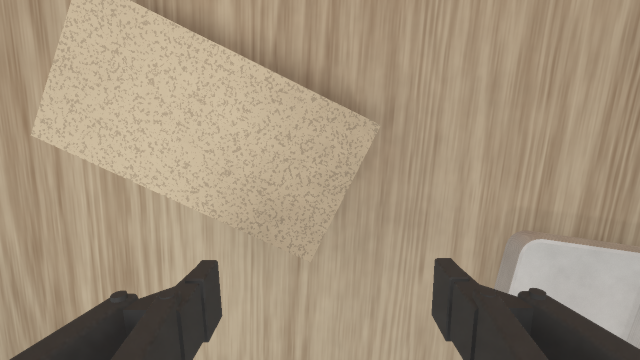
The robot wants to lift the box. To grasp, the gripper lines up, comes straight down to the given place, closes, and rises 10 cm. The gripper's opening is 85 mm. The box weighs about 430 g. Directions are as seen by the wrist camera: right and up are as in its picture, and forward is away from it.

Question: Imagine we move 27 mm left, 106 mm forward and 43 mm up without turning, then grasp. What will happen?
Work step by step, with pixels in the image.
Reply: Open fingertips: (228, 180) and (345, 179)
Their height above the table: 60 mm
Way in: a finger hits the box at (356, 167).
Answer: A finger hits the box on the way in.

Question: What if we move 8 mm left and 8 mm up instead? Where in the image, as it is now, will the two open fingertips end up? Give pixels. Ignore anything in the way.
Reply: (200, 268) and (412, 266)

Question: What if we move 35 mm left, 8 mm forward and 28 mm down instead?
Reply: (145, 348) and (344, 347)
